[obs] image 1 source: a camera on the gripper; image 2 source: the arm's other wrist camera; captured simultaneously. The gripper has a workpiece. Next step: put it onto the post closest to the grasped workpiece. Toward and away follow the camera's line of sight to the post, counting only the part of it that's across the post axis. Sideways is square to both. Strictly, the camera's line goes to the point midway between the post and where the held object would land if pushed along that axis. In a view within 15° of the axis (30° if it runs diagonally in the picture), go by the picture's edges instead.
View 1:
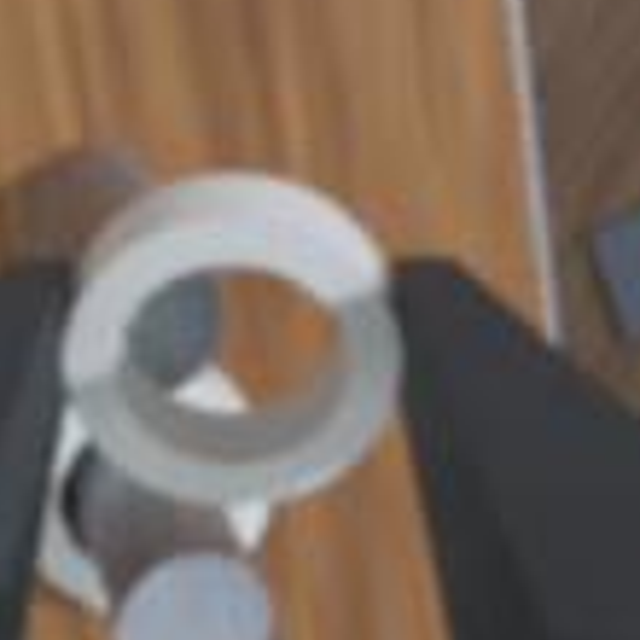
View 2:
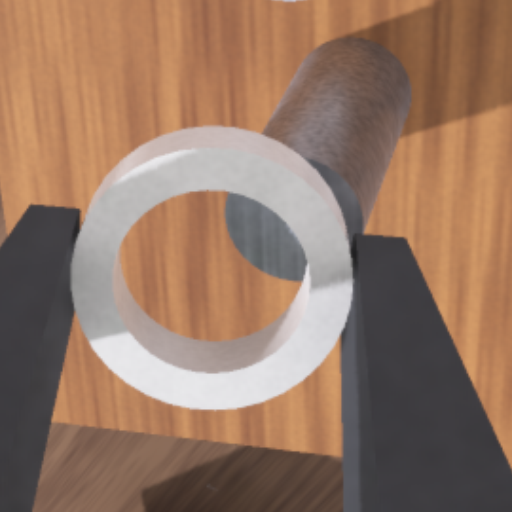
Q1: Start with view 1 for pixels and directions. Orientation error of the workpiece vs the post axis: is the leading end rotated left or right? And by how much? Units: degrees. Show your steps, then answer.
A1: Leading end at (231, 315)
10 mm back along its center line: (232, 388)
If it were straight, that would be at (261, 366)
The difference has a component of 35.2 px left
At about 13.63 px/mm, that's 35.2 / 13.63 = 2.6 mm
Its rear end leans asin(2.6 / 10) = 15° that way, so its leading end points right
Answer: 15° right

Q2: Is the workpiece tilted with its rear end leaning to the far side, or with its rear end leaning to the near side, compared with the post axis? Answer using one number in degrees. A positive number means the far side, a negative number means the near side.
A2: 4

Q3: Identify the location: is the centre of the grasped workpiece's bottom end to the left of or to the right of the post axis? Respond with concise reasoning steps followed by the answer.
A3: Leading end at (231, 315), post at (143, 325)
Gap along the axis ≈ 5.5 mm
Pushed straight on, it lands at (217, 291)
Its miss has a component of 81.6 px right
Scale that way ≈ 12.25 px/mm
Offset = 81.6 / 12.25 = 6.7 mm
Answer: right

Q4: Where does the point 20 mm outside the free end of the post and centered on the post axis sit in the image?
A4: (190, 431)

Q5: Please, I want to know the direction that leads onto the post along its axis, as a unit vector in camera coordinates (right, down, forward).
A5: [-0.20, -0.20, 0.96]

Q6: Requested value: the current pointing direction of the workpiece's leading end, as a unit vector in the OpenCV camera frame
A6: [0.01, -0.37, 0.93]

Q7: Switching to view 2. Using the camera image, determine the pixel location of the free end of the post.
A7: (293, 220)

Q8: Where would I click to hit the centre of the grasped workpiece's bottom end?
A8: (213, 255)

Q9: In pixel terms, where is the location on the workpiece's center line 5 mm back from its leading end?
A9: (211, 275)

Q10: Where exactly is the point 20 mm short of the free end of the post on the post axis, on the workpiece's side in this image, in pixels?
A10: (242, 328)

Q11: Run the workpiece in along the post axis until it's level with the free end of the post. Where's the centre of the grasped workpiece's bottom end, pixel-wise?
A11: (227, 229)
